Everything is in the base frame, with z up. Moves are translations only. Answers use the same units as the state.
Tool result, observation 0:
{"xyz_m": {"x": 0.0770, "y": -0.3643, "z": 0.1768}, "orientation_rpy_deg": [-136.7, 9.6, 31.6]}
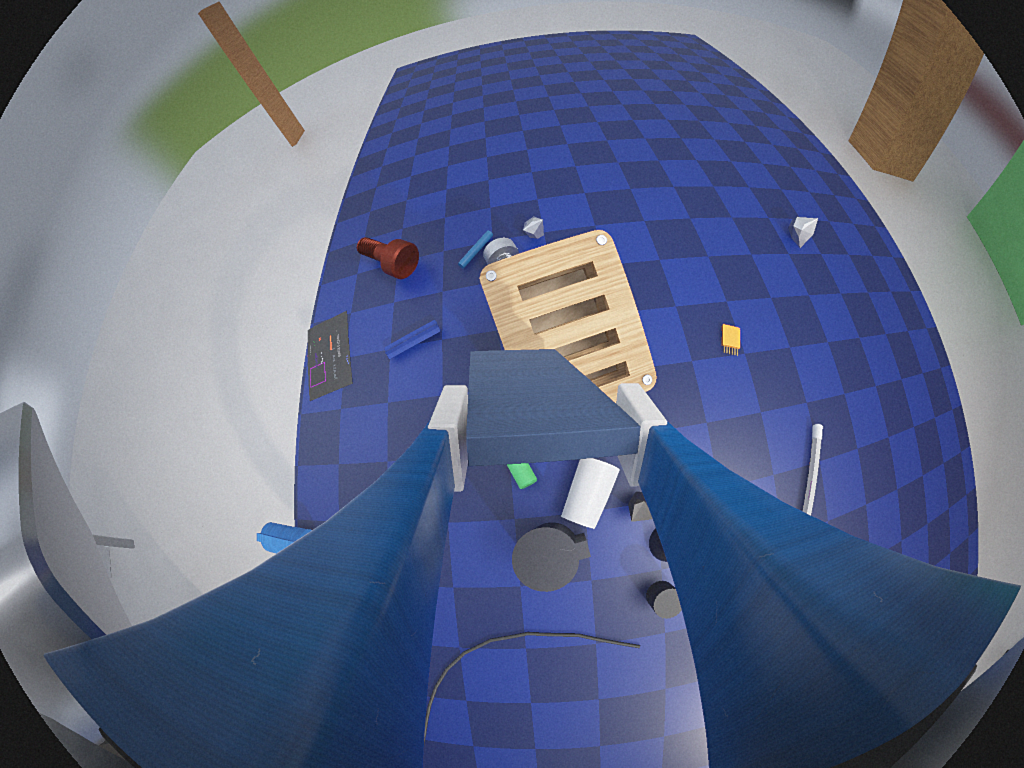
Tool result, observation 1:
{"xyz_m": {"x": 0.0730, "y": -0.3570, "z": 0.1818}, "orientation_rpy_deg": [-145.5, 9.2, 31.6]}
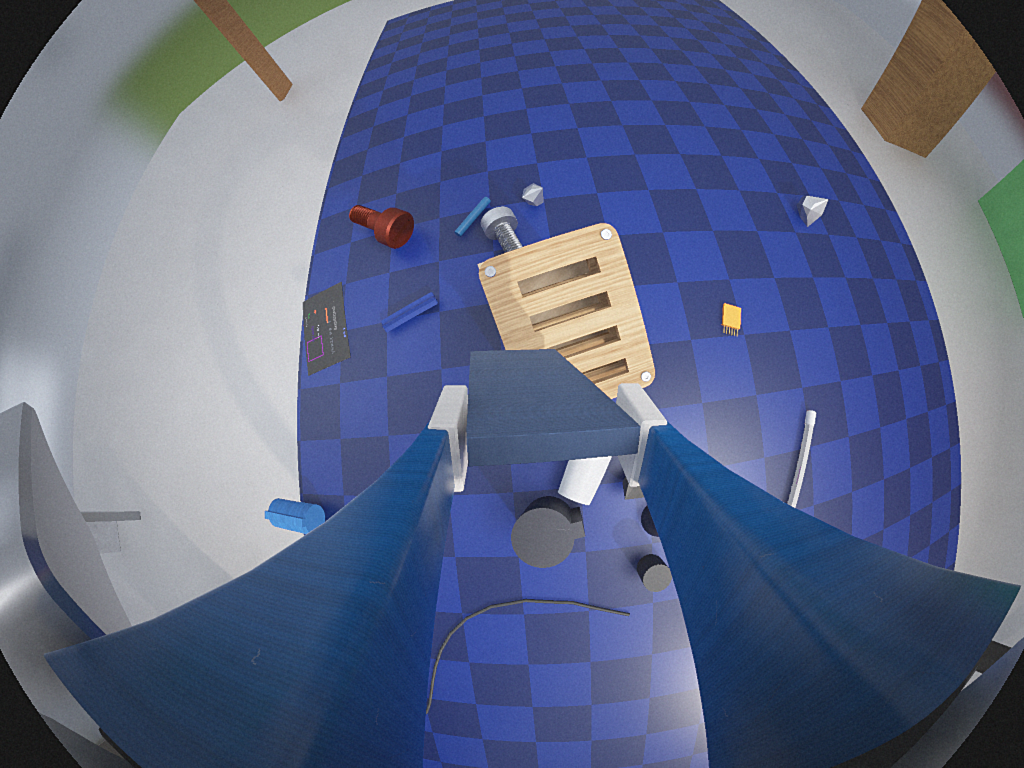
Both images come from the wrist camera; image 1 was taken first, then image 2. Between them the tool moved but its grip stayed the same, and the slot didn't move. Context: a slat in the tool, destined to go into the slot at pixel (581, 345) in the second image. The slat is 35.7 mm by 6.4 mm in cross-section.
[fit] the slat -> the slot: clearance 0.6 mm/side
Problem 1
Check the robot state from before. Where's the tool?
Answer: {"x": 0.0730, "y": -0.3570, "z": 0.1818}
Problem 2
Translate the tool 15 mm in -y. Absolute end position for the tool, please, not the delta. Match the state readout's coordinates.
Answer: {"x": 0.0730, "y": -0.3720, "z": 0.1818}
